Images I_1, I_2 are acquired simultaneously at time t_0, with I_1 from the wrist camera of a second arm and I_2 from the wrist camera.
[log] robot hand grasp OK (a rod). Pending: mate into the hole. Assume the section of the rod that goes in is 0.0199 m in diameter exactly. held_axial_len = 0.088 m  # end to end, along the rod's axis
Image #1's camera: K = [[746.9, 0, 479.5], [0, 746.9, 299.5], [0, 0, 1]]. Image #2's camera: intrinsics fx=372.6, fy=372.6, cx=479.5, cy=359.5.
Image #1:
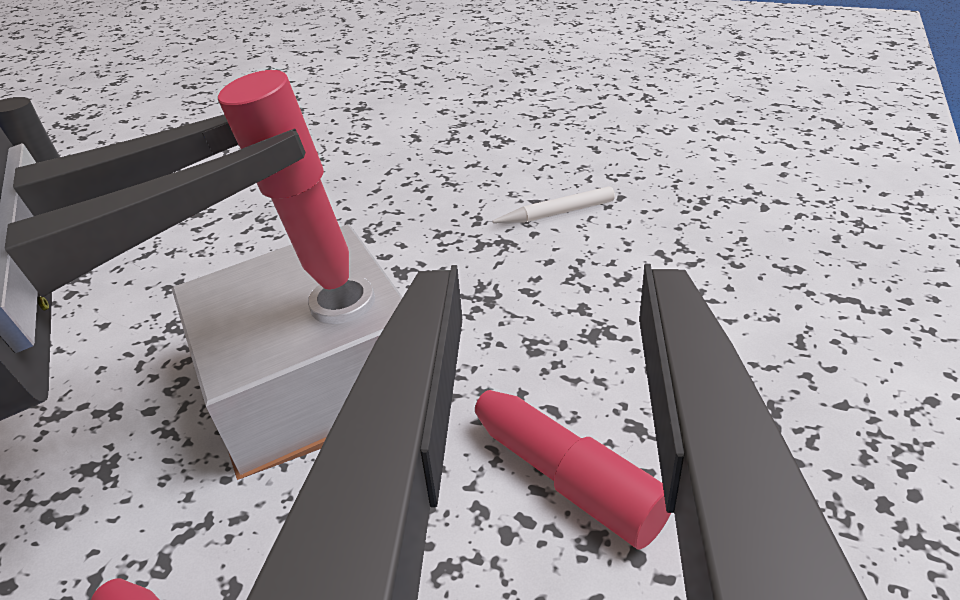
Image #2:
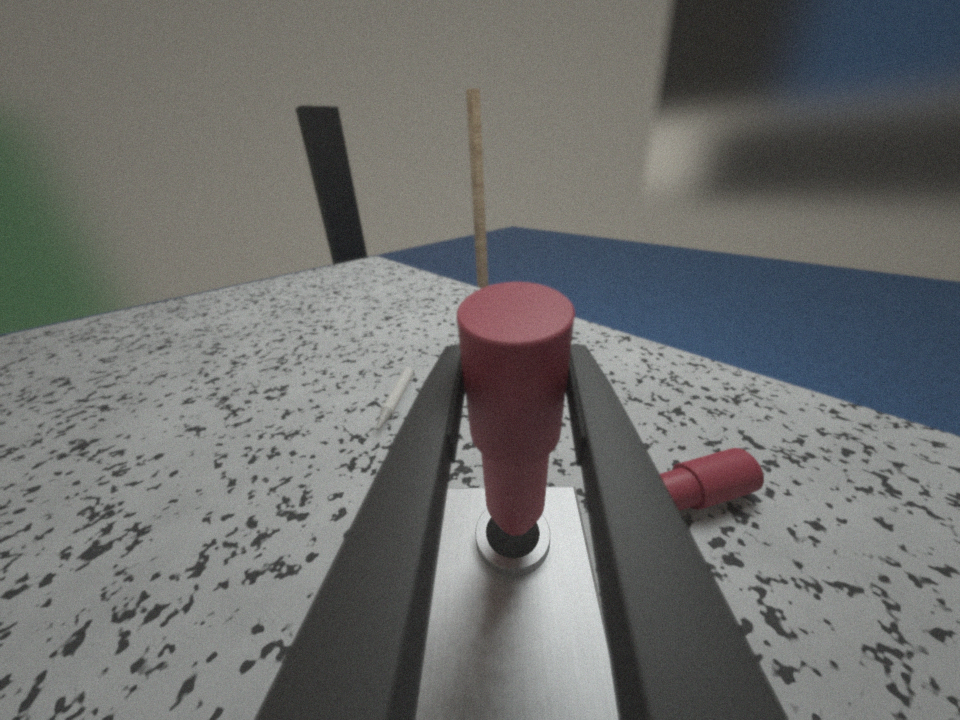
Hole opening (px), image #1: x=340, y=294
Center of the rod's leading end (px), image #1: x=334, y=279
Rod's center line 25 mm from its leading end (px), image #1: x=314, y=231
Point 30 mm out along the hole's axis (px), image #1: x=322, y=236
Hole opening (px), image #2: x=512, y=531
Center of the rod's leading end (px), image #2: x=515, y=518
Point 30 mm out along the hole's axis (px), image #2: x=511, y=479
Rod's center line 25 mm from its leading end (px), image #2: x=515, y=478
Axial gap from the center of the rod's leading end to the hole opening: 9 mm
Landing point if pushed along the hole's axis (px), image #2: x=515, y=532
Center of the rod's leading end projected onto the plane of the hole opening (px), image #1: x=339, y=296
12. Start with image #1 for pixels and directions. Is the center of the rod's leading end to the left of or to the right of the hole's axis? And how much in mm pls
0 mm
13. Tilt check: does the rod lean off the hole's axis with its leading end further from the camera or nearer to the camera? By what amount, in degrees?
0.6 degrees further
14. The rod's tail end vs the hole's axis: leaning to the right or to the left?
Left
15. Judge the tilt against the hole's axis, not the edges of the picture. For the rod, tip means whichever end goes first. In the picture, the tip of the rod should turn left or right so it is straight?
left
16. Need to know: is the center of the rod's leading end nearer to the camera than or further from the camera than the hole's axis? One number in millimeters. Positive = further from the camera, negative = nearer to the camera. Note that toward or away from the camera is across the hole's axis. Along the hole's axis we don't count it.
-1
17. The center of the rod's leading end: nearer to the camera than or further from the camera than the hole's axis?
Nearer
